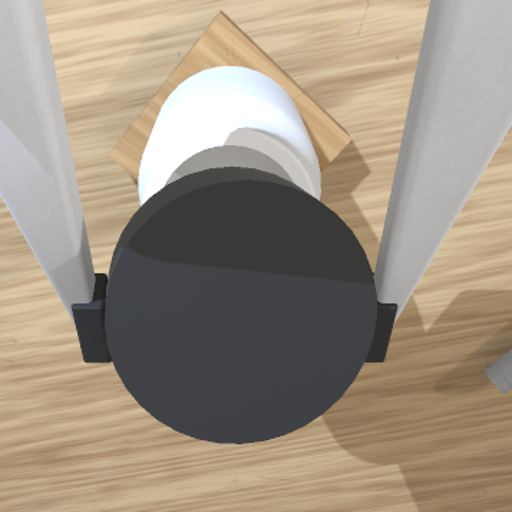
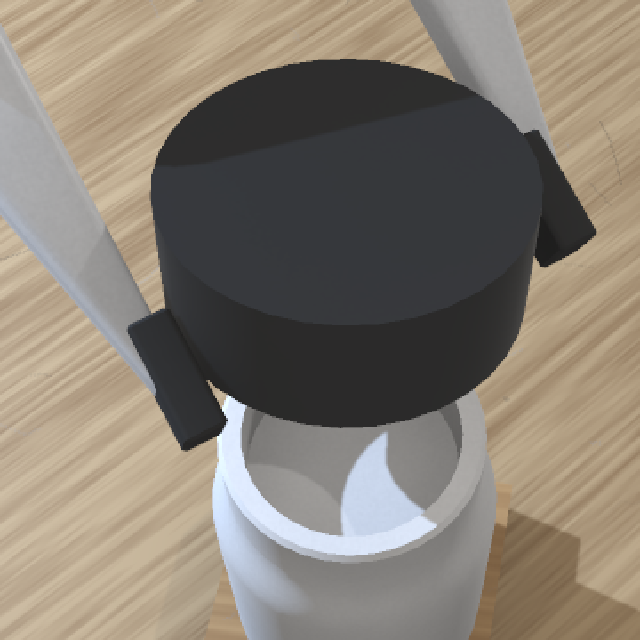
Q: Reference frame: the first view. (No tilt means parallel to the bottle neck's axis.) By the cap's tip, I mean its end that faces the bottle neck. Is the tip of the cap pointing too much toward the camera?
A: No
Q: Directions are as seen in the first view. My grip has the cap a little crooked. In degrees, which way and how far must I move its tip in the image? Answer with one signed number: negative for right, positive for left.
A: -7°
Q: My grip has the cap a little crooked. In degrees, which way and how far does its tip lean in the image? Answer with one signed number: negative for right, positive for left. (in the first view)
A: 7°
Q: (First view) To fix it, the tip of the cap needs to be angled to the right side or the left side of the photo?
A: It needs to be angled to the right side.
